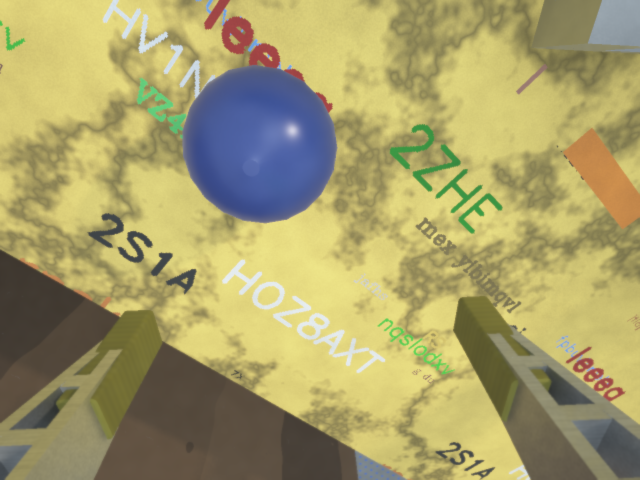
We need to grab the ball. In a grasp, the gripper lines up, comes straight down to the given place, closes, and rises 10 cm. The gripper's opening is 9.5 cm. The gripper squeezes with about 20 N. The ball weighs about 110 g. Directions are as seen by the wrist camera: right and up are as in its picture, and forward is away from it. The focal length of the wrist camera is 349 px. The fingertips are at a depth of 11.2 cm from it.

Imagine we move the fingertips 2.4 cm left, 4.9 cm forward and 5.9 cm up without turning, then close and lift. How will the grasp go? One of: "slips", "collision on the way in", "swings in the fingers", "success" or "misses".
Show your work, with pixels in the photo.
Open fingertips: (155, 172) and (362, 164)
Their height above the table: 4.4 cm
Way in: clear.
The fingers overlap it by 2.6 cm from their tips.
Width at the pads: 6.7 cm
Once gripped, the pads press on it about 15° from head-on.
Weight: about 110 g
Center of mass: (262, 148), 0.7 cm horizontally from the middle of where it's gripped
The pads can hold that.
Answer: success
